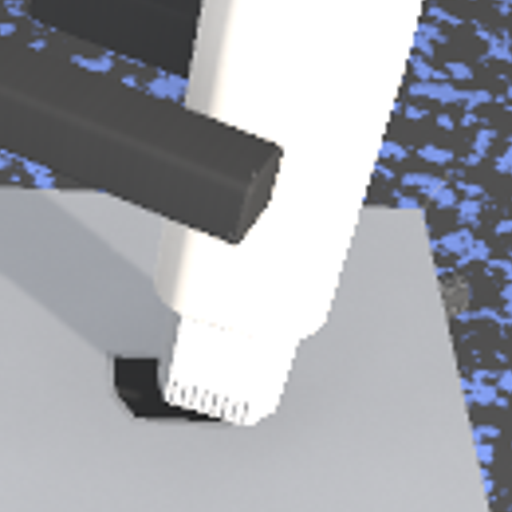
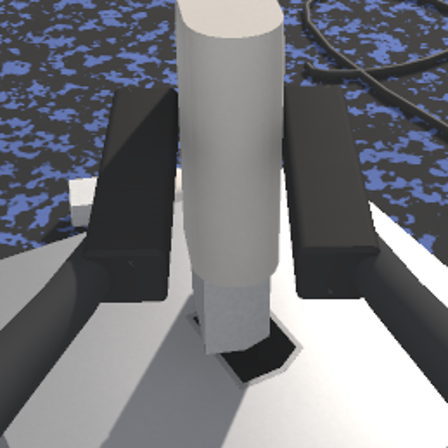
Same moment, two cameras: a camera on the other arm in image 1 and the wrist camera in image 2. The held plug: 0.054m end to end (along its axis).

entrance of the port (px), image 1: (178, 389)
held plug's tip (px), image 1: (216, 388)
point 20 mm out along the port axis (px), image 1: (205, 261)
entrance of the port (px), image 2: (247, 337)
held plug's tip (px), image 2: (230, 316)
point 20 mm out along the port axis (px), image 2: (247, 235)
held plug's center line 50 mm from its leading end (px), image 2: (228, 32)
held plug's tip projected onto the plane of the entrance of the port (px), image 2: (230, 318)
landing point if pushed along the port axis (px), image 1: (216, 390)

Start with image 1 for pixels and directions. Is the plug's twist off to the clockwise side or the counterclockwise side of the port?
clockwise

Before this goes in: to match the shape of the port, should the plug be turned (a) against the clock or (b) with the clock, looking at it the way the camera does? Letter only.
a

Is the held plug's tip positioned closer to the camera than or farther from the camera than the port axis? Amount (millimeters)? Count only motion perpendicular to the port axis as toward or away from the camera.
farther, 1 mm

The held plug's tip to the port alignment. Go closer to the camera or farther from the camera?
closer

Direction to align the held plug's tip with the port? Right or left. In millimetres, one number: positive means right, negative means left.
-5

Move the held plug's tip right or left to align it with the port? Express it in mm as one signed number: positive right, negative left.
-5

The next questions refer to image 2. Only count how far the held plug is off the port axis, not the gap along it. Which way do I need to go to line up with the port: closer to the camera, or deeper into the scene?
Closer to the camera.

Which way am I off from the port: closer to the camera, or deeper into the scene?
Deeper into the scene.
